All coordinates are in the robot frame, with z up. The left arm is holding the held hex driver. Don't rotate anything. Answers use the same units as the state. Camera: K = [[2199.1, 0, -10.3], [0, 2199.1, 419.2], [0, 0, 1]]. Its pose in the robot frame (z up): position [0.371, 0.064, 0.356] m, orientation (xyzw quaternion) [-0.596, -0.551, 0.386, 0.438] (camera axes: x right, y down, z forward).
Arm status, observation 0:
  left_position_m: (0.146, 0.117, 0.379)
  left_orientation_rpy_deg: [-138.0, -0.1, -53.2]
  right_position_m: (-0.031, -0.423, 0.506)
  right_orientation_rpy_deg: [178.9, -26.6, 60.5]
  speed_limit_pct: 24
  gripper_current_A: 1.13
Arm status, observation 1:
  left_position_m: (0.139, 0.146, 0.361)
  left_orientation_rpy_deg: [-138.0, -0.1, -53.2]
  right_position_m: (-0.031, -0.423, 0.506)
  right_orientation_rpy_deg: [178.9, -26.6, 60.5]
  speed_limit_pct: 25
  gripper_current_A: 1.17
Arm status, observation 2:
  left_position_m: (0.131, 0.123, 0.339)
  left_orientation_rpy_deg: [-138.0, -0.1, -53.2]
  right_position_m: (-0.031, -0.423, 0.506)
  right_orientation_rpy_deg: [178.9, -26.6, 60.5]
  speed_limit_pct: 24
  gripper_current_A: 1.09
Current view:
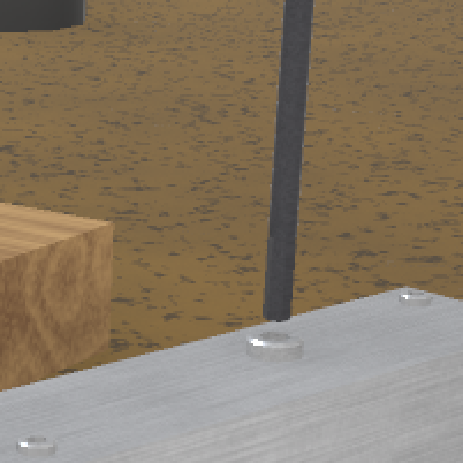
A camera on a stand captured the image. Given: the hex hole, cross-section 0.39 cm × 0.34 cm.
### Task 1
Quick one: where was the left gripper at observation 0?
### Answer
(0.146, 0.117, 0.379)
